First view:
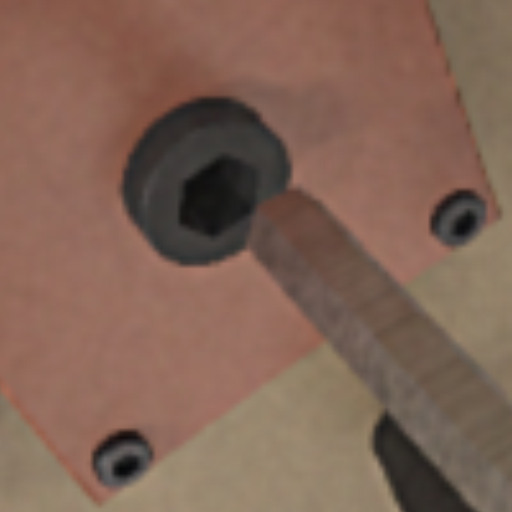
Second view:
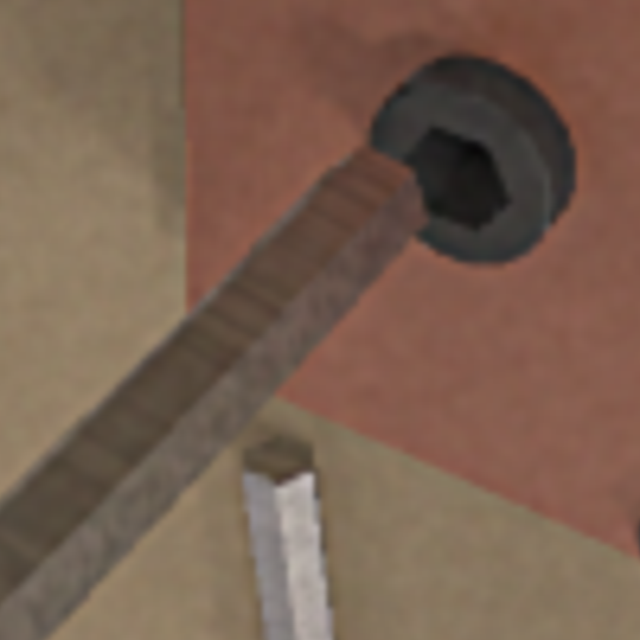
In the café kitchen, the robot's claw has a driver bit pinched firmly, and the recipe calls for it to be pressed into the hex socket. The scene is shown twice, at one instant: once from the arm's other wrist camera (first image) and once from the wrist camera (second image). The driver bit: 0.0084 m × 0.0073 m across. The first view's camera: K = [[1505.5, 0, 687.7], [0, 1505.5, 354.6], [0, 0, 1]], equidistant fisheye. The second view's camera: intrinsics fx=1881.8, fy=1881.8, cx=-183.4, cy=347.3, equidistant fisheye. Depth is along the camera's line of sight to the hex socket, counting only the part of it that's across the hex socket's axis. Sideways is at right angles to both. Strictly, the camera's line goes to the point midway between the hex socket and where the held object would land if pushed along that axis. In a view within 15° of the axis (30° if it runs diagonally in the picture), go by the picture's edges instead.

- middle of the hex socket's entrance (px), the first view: (219, 196)
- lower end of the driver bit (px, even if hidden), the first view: (282, 222)
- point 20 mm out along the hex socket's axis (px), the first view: (322, 316)
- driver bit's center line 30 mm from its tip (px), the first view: (463, 419)
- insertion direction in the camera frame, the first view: [-0.63, -0.57, 0.53]
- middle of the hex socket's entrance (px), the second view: (455, 179)
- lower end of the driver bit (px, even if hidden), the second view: (381, 191)
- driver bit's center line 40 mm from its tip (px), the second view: (57, 532)
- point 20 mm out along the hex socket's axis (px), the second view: (324, 327)
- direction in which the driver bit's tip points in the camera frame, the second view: [0.66, -0.56, 0.51]
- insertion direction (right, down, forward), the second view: [0.66, -0.56, 0.51]
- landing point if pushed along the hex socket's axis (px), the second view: (420, 149)
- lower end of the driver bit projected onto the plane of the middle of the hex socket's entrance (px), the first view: (252, 188)
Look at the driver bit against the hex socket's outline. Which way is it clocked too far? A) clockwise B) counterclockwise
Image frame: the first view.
A
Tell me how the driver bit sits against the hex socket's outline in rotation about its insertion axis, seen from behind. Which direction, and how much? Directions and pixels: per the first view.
Clockwise, 10 degrees
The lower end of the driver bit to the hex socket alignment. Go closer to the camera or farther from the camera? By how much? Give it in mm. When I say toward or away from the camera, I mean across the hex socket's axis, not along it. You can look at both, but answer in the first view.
closer, 2.1 mm
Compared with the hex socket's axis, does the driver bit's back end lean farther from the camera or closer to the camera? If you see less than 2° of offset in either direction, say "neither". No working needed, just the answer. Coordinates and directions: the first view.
neither
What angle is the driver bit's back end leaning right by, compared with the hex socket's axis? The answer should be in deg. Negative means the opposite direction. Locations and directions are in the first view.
0
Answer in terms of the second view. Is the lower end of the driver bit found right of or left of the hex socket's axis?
left
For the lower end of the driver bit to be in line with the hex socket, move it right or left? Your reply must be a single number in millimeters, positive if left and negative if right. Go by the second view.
-3.5
